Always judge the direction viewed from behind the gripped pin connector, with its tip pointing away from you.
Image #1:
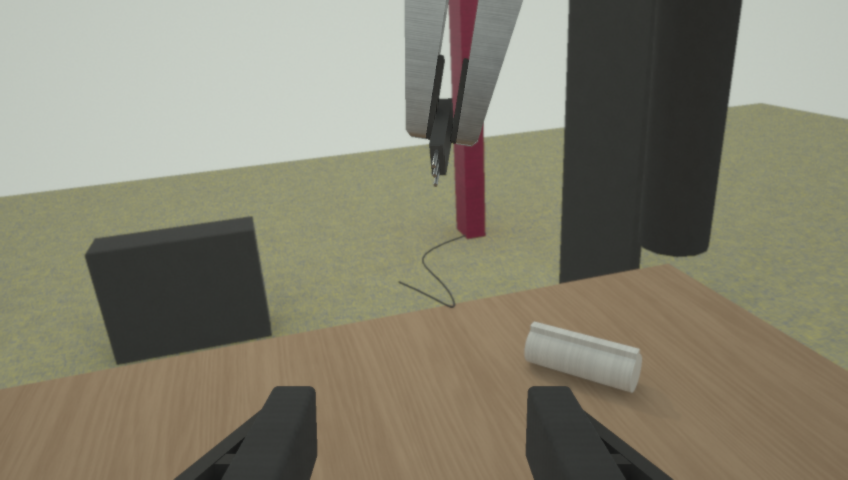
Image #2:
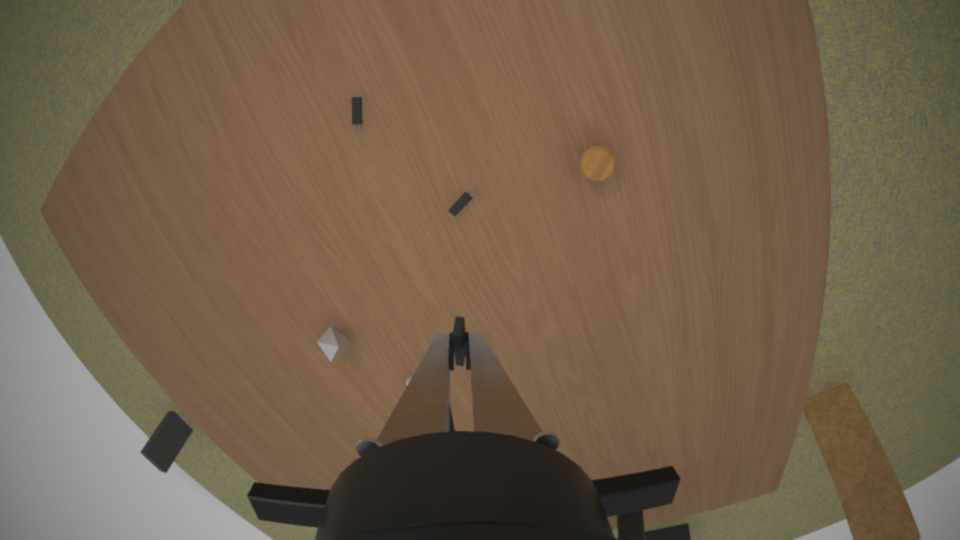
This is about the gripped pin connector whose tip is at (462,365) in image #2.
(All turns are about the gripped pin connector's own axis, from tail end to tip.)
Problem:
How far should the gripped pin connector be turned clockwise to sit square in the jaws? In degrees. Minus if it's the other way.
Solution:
-11
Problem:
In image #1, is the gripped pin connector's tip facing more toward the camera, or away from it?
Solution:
Toward
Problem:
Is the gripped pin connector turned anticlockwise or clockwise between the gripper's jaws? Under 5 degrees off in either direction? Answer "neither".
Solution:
Clockwise
